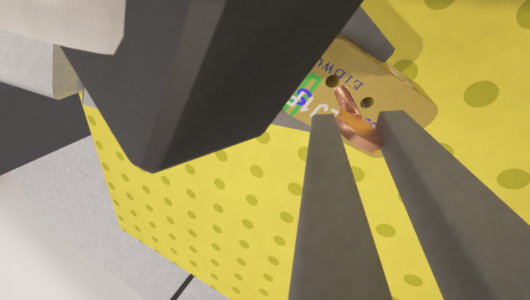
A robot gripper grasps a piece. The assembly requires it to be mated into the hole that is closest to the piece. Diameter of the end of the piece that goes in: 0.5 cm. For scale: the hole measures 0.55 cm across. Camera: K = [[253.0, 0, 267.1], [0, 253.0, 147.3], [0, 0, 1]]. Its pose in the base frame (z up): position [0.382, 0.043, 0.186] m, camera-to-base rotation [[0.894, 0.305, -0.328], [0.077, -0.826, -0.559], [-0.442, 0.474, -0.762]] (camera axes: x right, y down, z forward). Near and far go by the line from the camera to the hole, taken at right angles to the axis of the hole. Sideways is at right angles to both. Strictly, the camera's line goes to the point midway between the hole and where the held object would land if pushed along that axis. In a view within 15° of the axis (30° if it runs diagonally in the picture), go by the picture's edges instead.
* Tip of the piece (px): [340, 90]
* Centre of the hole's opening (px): [332, 81]
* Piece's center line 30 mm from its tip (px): [364, 143]
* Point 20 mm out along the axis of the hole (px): [342, 110]
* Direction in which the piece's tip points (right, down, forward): [0.01, -0.64, 0.77]
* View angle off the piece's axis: 30.9 deg
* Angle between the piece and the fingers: 2.3 deg
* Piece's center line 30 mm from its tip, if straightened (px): [361, 147]
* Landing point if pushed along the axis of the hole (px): [335, 76]

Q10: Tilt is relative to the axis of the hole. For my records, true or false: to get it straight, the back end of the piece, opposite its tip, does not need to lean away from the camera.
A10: False

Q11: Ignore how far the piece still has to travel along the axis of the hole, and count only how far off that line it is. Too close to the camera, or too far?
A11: Too close.

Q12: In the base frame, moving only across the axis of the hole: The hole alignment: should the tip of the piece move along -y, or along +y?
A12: -y

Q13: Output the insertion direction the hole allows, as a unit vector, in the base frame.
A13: [-0.42, 0.14, -0.89]

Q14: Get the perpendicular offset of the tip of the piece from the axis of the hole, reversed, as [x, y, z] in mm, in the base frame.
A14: [-0.8, -2.0, 0.1]

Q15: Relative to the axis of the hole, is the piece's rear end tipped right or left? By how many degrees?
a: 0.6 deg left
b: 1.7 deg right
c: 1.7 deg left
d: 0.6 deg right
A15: b

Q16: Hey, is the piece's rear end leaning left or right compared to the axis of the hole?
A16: Right
